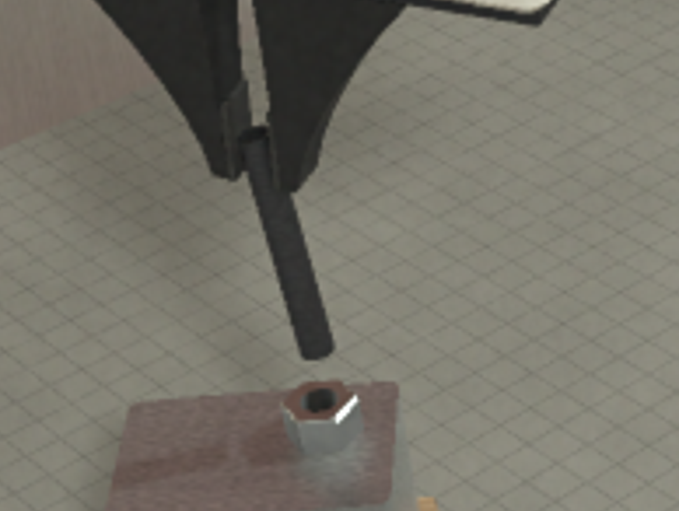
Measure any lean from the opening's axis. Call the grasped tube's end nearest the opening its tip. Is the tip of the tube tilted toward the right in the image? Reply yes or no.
yes
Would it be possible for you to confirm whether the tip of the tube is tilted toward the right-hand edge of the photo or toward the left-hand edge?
It is tilted toward the right-hand edge.
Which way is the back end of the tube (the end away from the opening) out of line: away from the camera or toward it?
Away from the camera
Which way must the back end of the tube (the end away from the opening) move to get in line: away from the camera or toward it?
Toward it
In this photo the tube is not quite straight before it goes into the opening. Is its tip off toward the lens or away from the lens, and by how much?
Toward the lens, 4°
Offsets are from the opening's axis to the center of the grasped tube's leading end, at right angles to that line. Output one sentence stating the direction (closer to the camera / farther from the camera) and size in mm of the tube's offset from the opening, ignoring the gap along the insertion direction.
The tube is 2 mm farther from the camera.
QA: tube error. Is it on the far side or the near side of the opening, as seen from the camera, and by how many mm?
Far side, 2 mm
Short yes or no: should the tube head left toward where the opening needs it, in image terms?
Yes
